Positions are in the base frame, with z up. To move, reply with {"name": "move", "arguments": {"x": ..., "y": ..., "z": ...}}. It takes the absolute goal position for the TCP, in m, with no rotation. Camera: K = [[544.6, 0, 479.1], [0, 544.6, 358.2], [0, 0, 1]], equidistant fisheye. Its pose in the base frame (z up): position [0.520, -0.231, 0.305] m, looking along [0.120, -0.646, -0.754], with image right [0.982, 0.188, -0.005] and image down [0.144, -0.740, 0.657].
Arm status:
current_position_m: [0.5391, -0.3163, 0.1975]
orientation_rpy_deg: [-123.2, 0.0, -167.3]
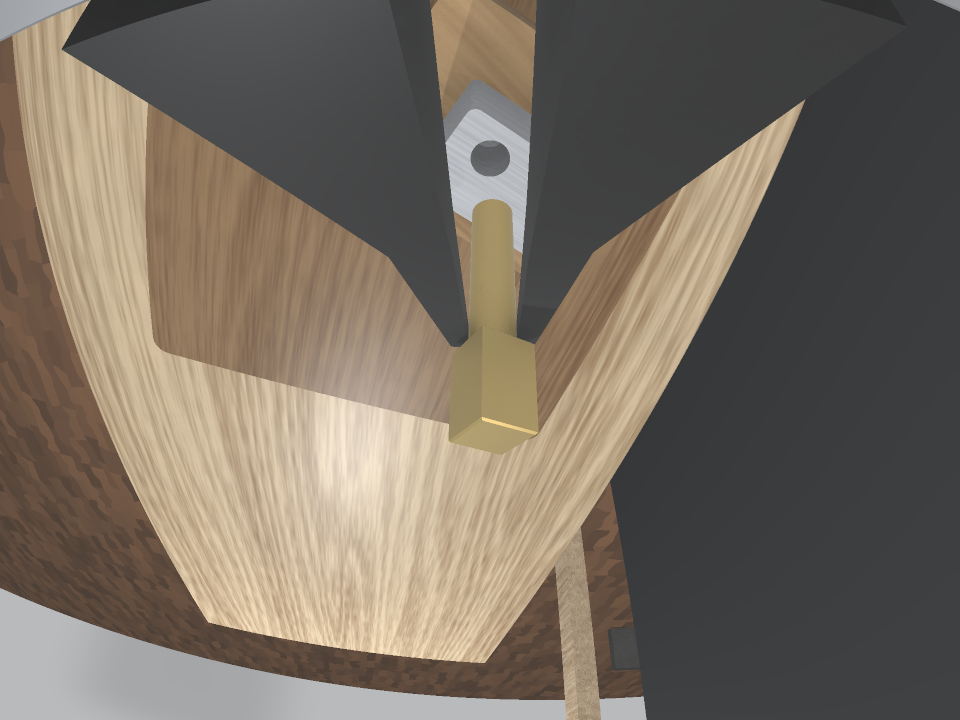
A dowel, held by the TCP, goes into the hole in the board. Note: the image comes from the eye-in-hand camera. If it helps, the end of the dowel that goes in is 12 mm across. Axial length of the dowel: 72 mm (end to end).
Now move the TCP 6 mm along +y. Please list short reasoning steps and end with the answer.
Now at [0.5391, -0.3163, 0.1975]
Move by [0.0000, 0.0060, 0.0000]
x: 0.5391 + 0.0000 = 0.5391
y: -0.3163 + 0.0060 = -0.3103
z: 0.1975 + 0.0000 = 0.1975
Answer: {"name": "move", "arguments": {"x": 0.5391, "y": -0.3103, "z": 0.1975}}
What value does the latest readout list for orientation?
[-123.2, 0.0, -167.3]
